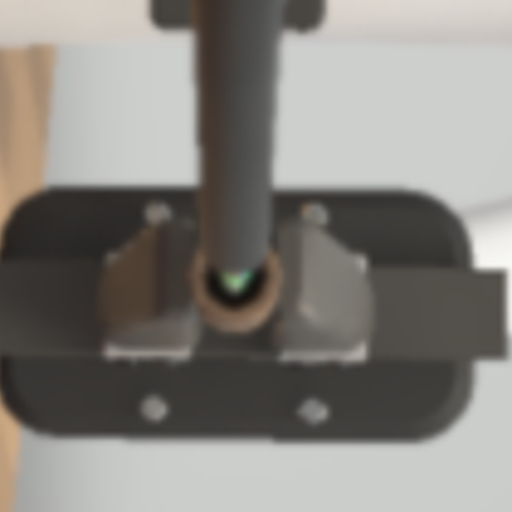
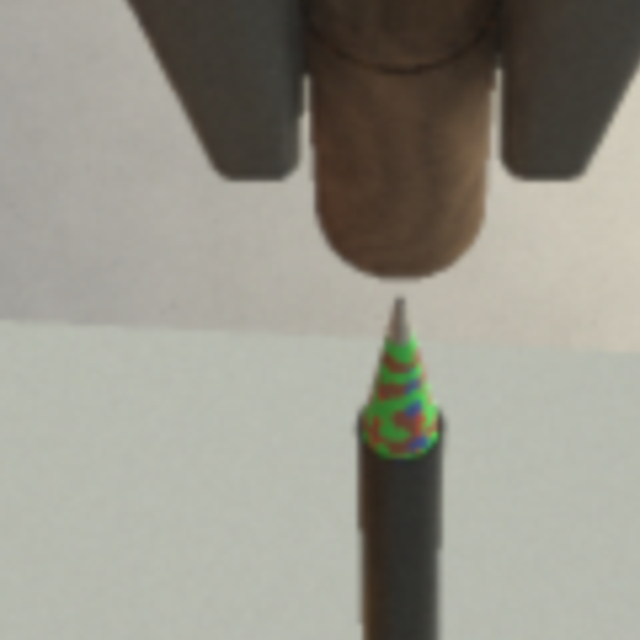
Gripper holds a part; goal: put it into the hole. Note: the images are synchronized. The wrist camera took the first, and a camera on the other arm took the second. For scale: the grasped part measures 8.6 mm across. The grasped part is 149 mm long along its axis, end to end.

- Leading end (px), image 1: (234, 287)
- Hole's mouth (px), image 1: (234, 275)
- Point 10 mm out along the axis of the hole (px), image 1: (234, 270)
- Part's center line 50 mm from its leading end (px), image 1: (235, 162)
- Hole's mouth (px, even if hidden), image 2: (400, 205)
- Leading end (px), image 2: (400, 300)
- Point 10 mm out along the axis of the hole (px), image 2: (400, 259)
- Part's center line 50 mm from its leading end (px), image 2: (400, 578)
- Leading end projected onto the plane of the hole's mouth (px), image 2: (400, 167)
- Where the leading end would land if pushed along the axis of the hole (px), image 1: (233, 299)
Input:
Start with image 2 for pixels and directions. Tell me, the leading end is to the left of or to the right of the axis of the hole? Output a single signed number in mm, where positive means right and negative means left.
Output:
0
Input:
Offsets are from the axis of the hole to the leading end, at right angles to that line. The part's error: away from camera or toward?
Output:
Away from the camera.
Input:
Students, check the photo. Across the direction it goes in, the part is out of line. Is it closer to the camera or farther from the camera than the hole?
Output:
Farther
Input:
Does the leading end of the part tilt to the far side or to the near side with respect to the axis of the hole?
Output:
Far side
